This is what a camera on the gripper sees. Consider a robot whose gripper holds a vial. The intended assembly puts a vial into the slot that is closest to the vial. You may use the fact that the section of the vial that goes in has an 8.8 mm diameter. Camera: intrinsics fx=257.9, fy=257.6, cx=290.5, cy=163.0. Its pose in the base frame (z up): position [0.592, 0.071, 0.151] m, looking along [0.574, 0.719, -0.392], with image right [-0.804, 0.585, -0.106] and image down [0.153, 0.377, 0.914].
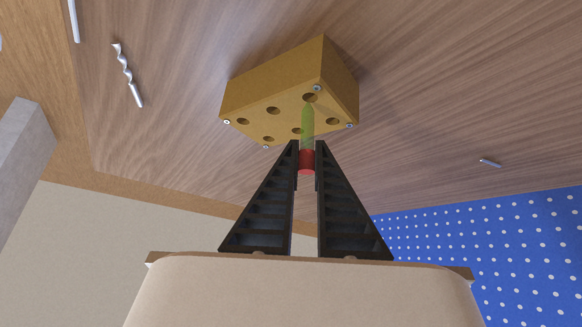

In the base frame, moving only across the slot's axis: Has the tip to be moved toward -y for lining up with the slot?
Yes

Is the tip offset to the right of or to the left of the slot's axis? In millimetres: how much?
Left, 0.9 mm

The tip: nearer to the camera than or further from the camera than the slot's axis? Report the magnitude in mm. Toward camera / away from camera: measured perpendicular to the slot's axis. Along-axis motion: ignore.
Further, 2.7 mm

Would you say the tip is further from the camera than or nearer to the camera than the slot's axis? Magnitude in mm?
Further, 2.7 mm

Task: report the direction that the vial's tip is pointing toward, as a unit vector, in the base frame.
[0.03, -0.06, -1.00]

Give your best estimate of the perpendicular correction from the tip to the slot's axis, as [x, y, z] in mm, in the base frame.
[-2.3, -1.7, 0.0]

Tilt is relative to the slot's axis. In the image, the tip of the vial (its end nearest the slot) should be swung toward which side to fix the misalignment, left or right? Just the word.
right

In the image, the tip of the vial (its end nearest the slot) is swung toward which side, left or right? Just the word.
left

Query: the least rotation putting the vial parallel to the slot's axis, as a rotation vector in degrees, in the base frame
[4, 1, 0]

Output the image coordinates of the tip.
[308, 102]

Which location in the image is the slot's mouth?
[310, 97]

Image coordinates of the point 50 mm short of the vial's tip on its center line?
[306, 170]

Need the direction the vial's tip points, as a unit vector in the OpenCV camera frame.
[0.05, -0.93, 0.36]

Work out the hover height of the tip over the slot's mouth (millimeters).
2.2 mm

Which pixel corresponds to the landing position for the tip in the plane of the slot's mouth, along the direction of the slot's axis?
[308, 100]

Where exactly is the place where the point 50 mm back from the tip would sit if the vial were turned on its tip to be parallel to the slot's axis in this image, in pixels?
[301, 169]
